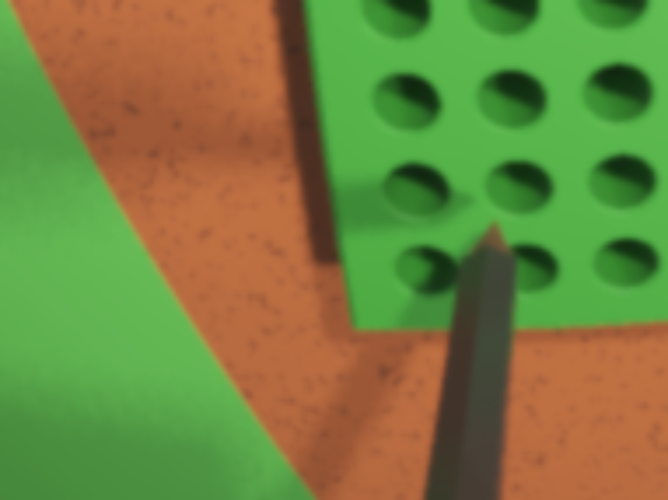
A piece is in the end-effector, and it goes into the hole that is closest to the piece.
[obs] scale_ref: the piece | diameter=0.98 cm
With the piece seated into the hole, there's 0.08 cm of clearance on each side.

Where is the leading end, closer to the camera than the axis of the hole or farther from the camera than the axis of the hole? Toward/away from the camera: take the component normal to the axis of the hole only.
farther

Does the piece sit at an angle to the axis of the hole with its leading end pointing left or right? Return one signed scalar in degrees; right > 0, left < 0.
0
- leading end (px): [494, 222]
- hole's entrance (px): [518, 189]
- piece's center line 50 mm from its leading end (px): [472, 416]
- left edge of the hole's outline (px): [485, 186]
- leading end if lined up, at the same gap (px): [516, 215]
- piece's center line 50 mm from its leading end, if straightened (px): [473, 417]
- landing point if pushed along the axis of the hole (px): [497, 197]
